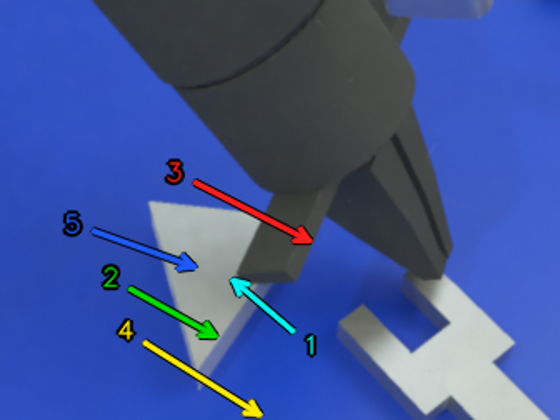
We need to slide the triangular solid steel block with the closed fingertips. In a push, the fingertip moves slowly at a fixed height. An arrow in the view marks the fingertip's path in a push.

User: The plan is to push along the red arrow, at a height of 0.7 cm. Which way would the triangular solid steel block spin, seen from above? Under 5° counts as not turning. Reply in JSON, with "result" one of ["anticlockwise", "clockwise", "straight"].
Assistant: {"result": "clockwise"}

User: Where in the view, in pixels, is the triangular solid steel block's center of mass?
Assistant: (217, 271)

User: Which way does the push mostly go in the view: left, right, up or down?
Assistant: right

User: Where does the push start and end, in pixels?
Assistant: From (195, 182) to (309, 240)
